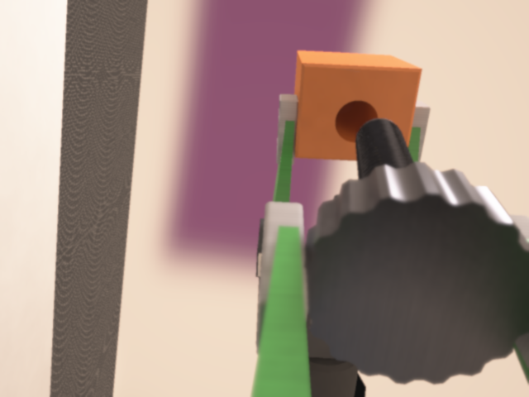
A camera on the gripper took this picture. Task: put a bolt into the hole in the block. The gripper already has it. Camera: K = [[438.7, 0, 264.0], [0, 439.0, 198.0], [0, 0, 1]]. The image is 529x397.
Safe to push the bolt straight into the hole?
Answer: Not yet. Tilt the bolt's back end 7° to the right, pivoting on its tip. Shift the bolt 5 mm to the left. Then guide it straight in.
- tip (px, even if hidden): (378, 139)
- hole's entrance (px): (356, 121)
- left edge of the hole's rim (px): (335, 121)
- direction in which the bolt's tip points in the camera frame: [0.16, -0.42, 0.89]
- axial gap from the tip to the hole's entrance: 31 mm
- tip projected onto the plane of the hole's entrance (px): (366, 122)
